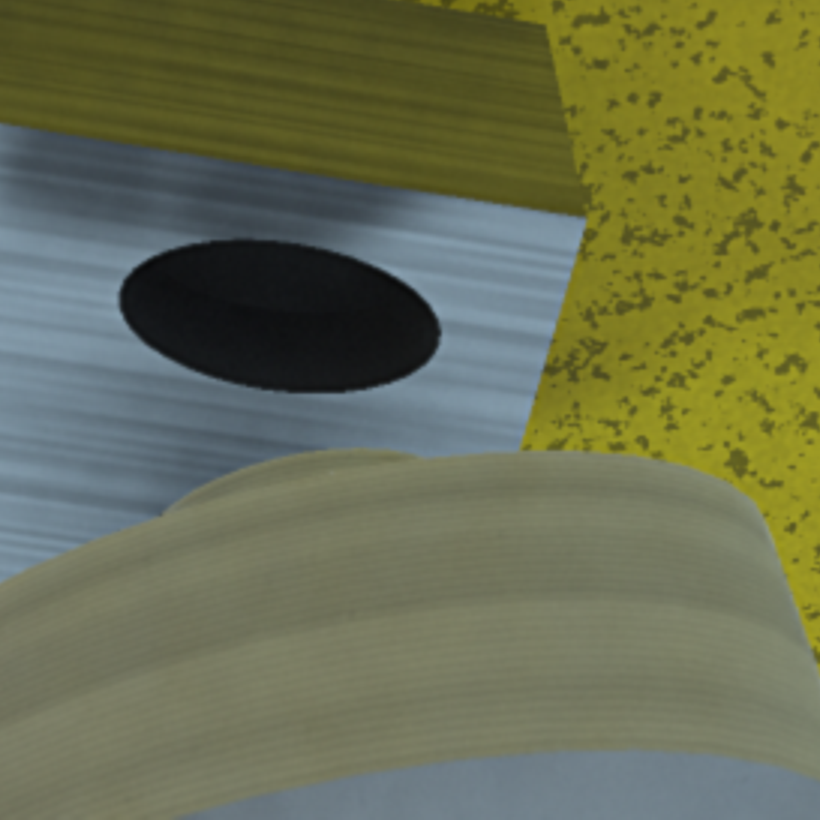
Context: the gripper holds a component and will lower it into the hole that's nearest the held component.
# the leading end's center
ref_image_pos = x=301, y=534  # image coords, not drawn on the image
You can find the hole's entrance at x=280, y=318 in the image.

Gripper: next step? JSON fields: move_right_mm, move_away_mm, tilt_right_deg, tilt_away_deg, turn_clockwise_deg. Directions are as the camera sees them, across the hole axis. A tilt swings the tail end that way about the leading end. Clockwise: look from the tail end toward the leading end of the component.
{"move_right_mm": -1.3, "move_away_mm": -2.0, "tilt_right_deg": -1, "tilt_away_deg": 4, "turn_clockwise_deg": 26}
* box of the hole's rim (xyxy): [119, 239, 441, 393]
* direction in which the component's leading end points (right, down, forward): [-0.03, -0.37, 0.93]
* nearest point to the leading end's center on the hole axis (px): x=278, y=507
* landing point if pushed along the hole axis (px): x=300, y=343
